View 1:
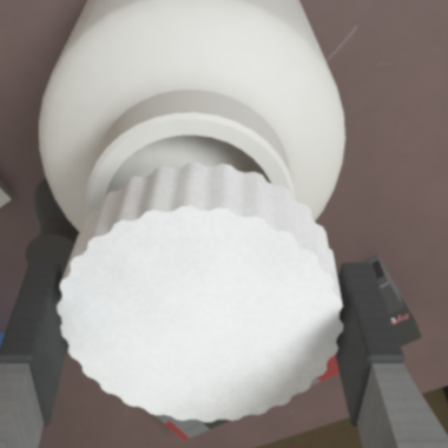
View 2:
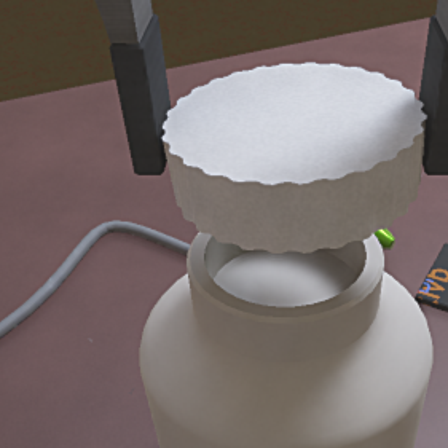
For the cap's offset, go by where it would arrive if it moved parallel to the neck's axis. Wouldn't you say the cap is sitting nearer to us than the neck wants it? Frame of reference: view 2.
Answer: Yes
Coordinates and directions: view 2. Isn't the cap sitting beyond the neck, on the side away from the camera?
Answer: No
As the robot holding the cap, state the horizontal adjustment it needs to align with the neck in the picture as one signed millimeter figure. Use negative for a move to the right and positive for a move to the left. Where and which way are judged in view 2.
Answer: +2.6 mm
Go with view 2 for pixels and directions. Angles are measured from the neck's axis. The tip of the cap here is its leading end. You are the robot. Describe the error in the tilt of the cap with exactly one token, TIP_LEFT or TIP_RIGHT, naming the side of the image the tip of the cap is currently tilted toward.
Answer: TIP_RIGHT
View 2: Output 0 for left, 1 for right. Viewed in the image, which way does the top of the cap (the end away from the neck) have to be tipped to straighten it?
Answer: 1
